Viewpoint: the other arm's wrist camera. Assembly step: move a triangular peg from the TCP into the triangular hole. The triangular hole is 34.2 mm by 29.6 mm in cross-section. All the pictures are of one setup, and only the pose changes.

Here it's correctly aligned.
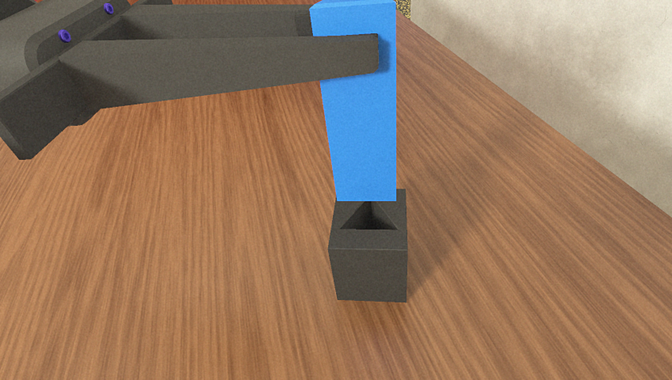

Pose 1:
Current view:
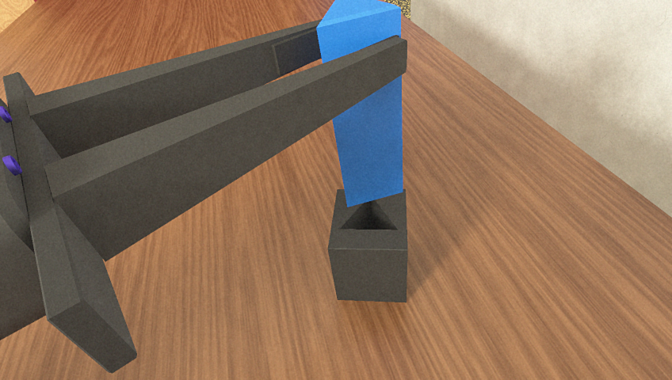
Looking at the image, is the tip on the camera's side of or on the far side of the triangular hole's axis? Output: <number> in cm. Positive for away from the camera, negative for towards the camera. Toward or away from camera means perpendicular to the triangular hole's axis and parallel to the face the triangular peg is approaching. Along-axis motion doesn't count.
0.34

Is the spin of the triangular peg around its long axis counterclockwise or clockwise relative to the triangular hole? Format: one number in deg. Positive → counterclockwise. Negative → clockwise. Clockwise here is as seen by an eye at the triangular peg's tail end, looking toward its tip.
19

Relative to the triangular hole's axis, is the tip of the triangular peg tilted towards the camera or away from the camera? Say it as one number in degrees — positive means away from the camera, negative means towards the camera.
5
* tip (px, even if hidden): [370, 189]
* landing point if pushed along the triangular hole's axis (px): [371, 212]
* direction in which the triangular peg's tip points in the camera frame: [0.13, 0.68, 0.72]
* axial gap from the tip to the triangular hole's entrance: 1.88 cm

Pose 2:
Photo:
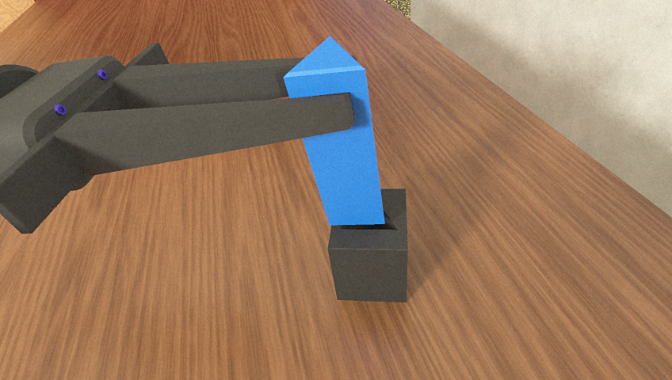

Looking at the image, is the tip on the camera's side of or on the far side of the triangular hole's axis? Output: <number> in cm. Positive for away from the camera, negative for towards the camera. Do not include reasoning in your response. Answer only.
0.05

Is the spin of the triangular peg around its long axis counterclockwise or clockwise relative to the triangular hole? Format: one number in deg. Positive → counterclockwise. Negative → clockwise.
0

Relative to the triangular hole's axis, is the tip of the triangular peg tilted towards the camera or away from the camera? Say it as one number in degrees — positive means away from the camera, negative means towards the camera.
7
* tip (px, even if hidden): [358, 212]
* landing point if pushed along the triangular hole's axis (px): [358, 216]
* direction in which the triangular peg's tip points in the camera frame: [0.17, 0.64, 0.75]
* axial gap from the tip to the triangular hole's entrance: 0.35 cm

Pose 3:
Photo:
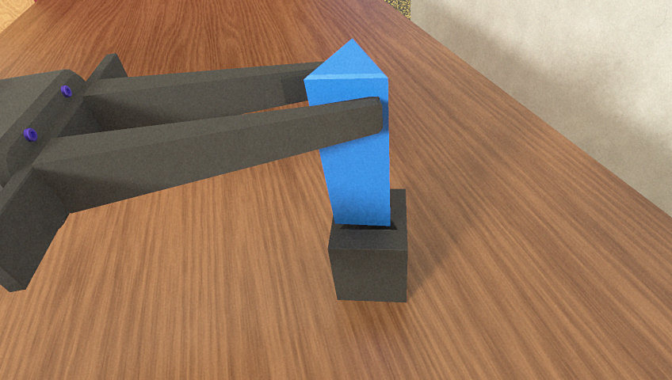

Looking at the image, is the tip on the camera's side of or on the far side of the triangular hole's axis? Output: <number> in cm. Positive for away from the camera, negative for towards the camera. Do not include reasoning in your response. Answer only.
0.10

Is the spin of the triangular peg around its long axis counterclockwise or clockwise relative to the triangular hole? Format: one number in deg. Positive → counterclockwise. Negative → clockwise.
-2

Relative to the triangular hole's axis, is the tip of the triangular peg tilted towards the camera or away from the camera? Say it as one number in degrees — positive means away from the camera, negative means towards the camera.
9
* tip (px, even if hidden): [363, 212]
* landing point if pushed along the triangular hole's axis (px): [364, 215]
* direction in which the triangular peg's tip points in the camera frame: [0.12, 0.62, 0.78]
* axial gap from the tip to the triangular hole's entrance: 0.26 cm

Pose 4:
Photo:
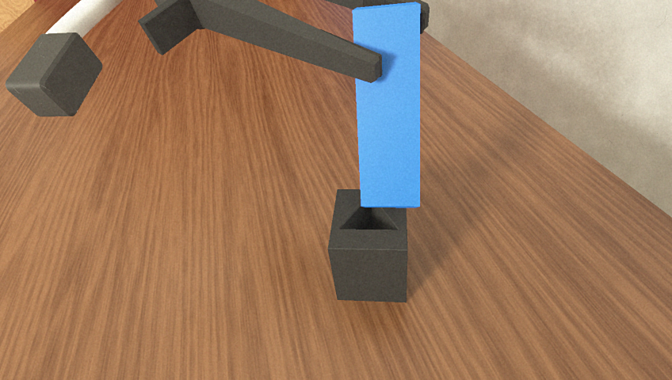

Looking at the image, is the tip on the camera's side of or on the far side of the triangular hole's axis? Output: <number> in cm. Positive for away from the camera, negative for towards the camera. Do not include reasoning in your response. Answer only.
-0.01

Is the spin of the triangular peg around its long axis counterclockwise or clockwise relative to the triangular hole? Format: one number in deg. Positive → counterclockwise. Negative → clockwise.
-3

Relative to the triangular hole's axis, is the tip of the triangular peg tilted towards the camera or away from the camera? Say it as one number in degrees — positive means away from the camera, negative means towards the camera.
-25
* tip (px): [391, 202]
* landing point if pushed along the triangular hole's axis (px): [391, 216]
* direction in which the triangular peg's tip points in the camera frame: [0.06, 0.95, 0.29]
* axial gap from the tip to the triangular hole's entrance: 1.10 cm

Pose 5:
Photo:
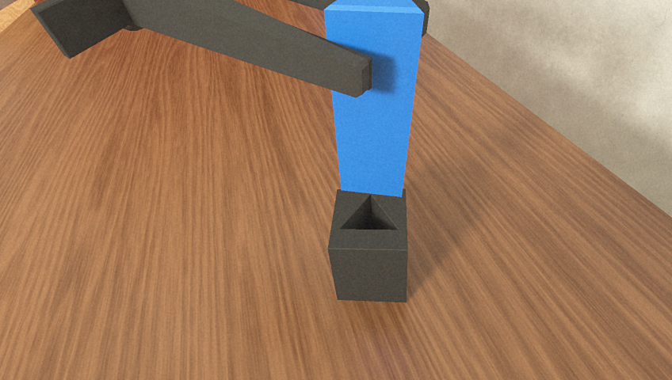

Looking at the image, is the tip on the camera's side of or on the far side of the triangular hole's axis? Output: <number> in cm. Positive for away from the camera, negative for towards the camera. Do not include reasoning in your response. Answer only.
-0.12

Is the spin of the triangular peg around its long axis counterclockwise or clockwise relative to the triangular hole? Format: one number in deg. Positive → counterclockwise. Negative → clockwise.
-5

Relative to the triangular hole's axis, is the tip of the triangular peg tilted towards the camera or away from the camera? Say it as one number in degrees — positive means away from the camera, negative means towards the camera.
12
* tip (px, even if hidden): [373, 181]
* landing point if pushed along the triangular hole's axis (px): [375, 217]
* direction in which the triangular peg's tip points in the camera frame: [0.07, 0.58, 0.81]
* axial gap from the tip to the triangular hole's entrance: 2.91 cm

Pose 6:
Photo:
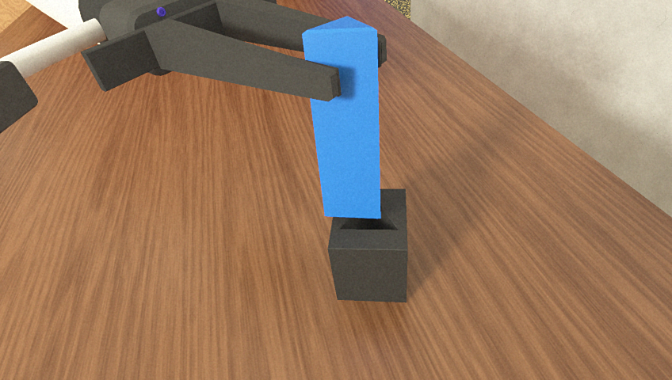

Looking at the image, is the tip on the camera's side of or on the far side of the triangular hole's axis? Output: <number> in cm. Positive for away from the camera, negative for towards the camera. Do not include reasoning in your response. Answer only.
0.12

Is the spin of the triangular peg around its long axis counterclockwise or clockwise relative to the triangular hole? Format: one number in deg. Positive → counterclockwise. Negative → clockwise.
-2

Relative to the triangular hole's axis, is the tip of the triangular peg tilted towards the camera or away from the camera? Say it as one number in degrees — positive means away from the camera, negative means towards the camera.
-7
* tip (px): [354, 208]
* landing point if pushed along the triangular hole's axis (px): [355, 216]
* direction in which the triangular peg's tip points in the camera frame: [0.08, 0.81, 0.57]
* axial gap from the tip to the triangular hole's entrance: 0.63 cm

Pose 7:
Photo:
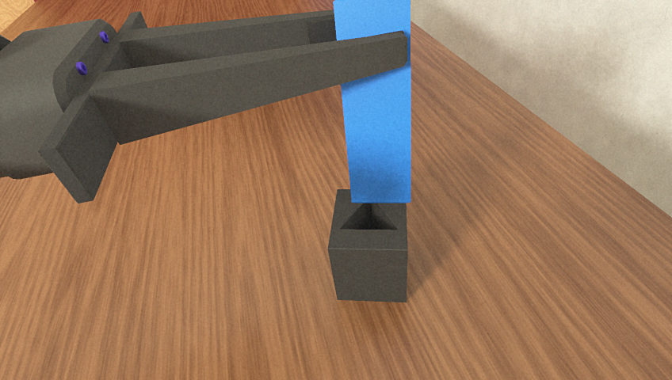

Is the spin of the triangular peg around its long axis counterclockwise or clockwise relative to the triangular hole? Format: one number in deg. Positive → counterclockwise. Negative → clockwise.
-1

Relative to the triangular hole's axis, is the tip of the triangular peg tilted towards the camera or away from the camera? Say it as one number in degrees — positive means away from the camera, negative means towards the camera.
-12
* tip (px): [381, 195]
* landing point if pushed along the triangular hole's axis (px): [382, 215]
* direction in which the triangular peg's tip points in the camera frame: [0.10, 0.86, 0.50]
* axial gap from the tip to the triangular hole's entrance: 1.68 cm
